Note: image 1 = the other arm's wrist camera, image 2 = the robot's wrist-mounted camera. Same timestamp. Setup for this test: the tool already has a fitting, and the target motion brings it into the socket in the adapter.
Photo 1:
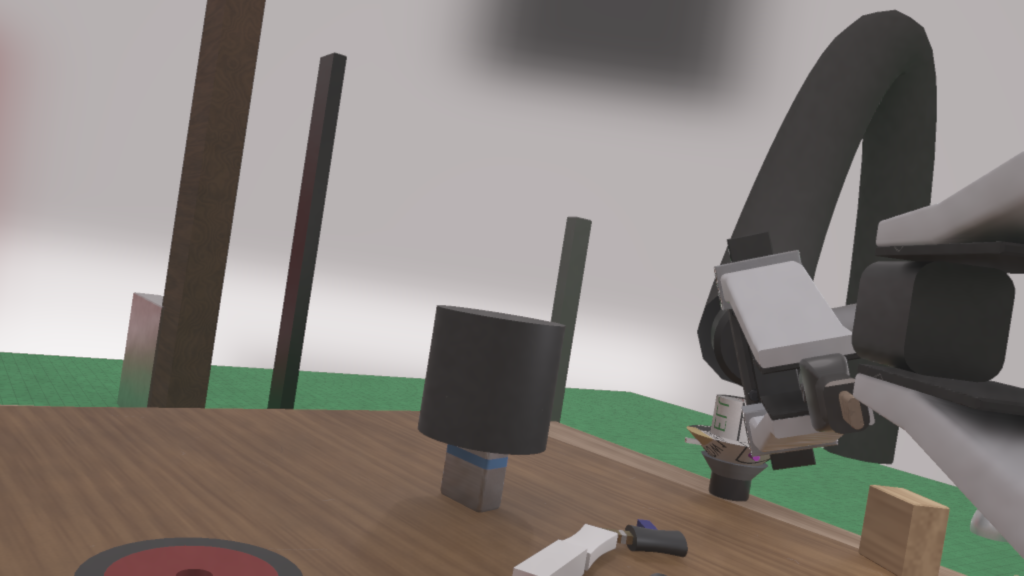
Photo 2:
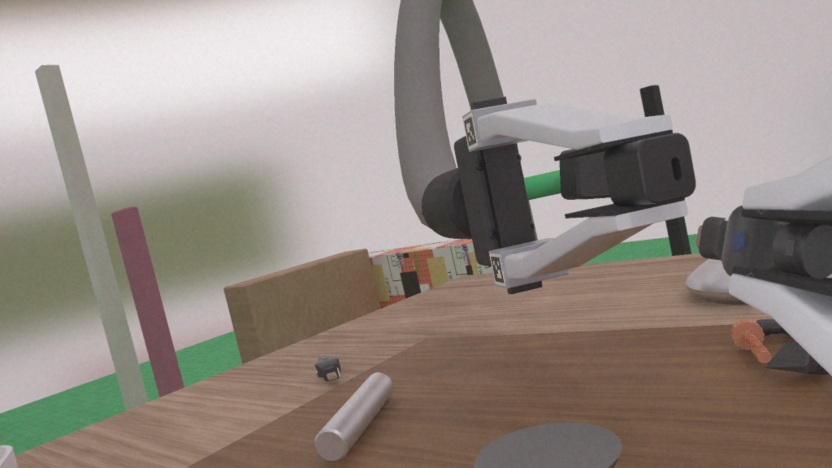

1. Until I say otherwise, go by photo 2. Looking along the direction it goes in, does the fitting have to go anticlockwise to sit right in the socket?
Yes
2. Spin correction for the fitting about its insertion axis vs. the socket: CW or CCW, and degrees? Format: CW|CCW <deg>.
CCW 19
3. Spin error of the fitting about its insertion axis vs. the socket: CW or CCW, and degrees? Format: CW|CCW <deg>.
CW 19
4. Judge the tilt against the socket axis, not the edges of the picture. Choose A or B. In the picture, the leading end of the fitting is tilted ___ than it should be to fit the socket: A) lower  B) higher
B
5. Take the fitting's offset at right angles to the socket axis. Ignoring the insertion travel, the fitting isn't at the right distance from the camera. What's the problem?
It's too far from the camera.
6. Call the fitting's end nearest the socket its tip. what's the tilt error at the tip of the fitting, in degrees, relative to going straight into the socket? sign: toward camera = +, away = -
-13°
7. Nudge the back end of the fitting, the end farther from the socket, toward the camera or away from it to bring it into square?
Away from it
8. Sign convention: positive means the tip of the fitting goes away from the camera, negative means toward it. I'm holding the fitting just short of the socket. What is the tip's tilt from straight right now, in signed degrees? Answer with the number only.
13
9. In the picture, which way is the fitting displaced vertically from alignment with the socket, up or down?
Down
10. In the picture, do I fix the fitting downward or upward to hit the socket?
Fix it upward in the picture.
